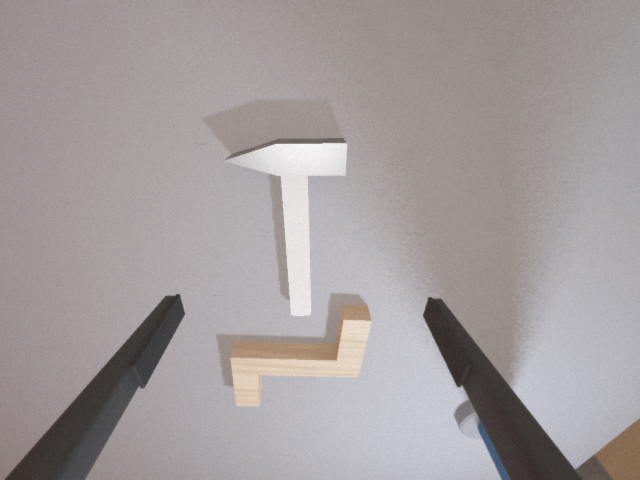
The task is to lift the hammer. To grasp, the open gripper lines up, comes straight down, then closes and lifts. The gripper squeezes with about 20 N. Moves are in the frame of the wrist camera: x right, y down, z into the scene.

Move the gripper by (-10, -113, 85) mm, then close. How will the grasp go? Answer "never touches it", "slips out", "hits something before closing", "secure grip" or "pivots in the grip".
slips out
